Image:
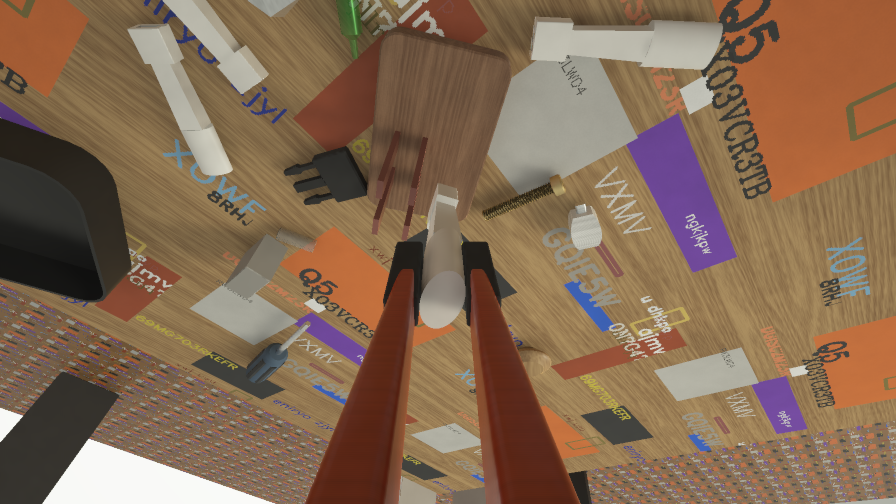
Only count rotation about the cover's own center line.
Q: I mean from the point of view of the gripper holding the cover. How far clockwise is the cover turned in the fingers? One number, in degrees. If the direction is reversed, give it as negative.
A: 17.2
